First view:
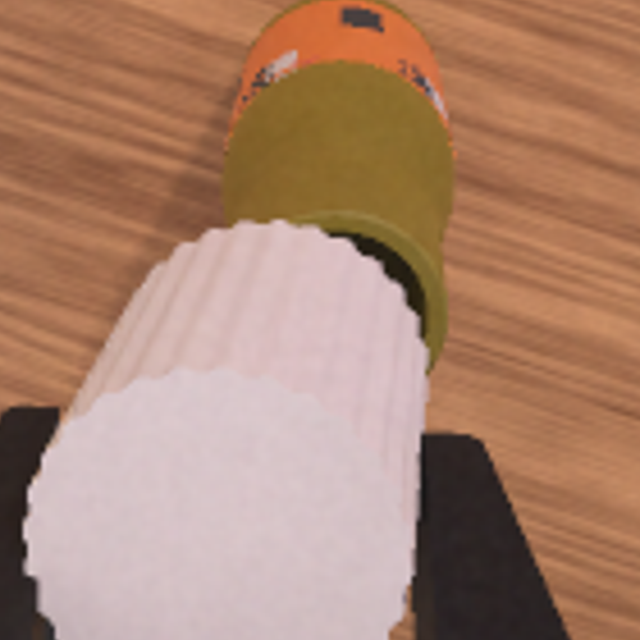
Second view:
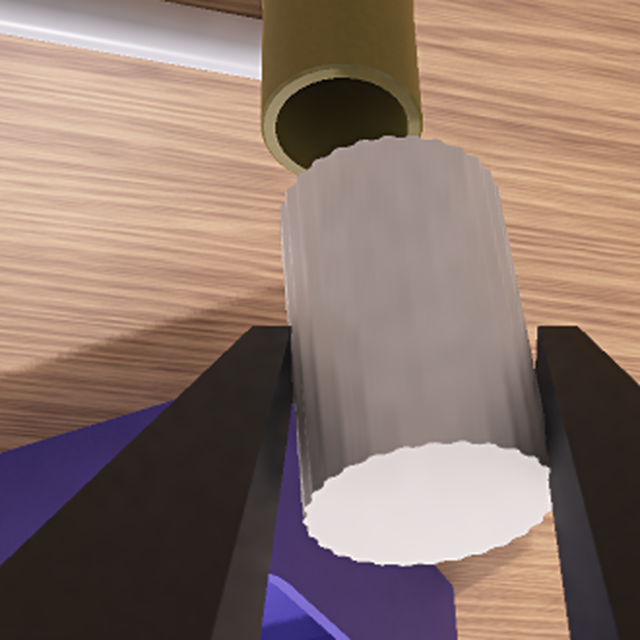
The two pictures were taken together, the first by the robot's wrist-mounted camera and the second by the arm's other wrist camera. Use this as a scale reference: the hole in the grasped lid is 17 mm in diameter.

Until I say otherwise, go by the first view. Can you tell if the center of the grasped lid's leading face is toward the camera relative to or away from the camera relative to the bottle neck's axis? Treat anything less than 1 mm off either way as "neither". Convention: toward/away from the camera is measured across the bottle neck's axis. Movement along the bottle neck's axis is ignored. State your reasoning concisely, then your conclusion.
The first view: leading end at (268, 369), bottle neck at (334, 317)
The second view: leading end at (390, 213), bottle neck at (342, 129)
Let g be the gap along the axis, d the offset away from the first view's camera, and s the offset to the right in the first view
s ≈ -4.3 mm
In the first view it looks 3.6 mm out along the axis: 0.34 g + 0.94 d + 0.04 s = 3.6
In the second view it looks 8.0 mm out along the axis: 0.68 g - 0.73 d + 0.03 s = 8.0
Solving: g = 11.7 mm, d = -0.2 mm
So: neither

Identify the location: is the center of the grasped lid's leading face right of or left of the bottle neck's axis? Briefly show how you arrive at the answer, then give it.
Leading end at (268, 369), bottle neck at (334, 317)
Gap along the axis ≈ 11.7 mm
Pushed straight on, it lands at (274, 311)
Its miss has a component of 59.9 px left
Scale that way ≈ 13.92 px/mm
Offset = 59.9 / 13.92 = 4.3 mm
So: left

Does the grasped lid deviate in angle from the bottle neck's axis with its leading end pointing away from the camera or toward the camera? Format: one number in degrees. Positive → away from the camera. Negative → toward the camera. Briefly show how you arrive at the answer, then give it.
Leading end at (268, 369)
30 mm back along its center line: (216, 539)
If it were straight, that would be at (249, 568)
The difference has a component of 26.0 px toward the camera
At about 16.35 px/mm, that's 26.0 / 16.35 = 1.6 mm
Its tail end leans asin(1.6 / 30) = 3° that way, so its leading end points away from the camera
So: 3
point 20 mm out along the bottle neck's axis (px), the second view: (347, 281)
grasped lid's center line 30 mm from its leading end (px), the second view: (428, 489)
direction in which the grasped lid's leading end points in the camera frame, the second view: [-0.12, -0.83, 0.54]
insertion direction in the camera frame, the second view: [-0.05, -0.81, 0.59]
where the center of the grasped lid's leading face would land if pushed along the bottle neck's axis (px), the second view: (385, 128)
